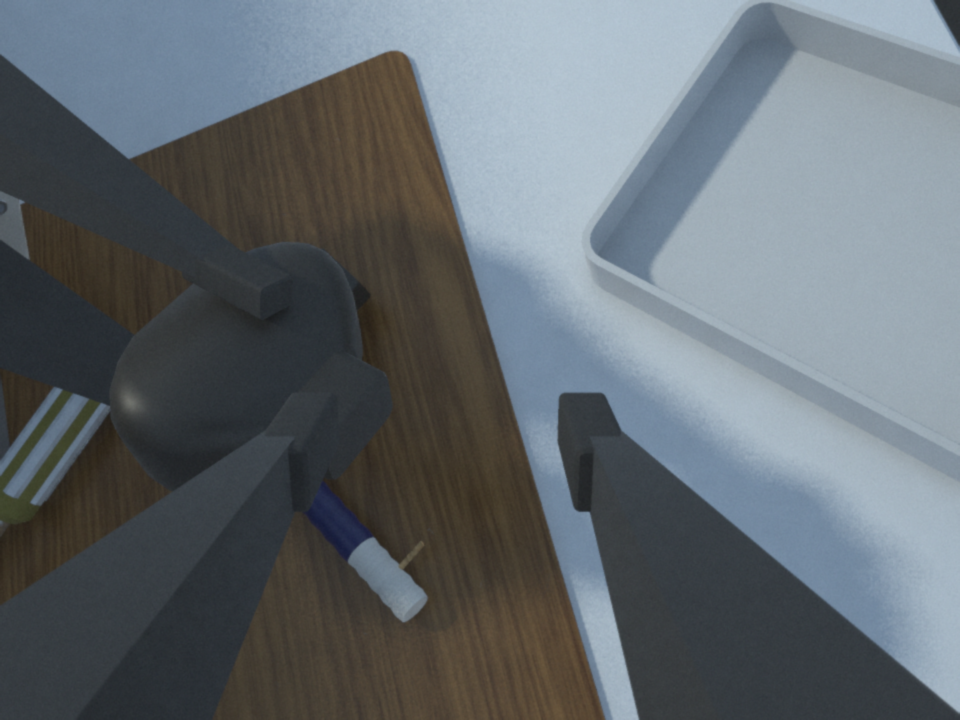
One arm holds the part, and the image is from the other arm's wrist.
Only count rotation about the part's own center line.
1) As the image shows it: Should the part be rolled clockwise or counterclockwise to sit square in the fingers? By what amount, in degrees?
Clockwise, 21.2°
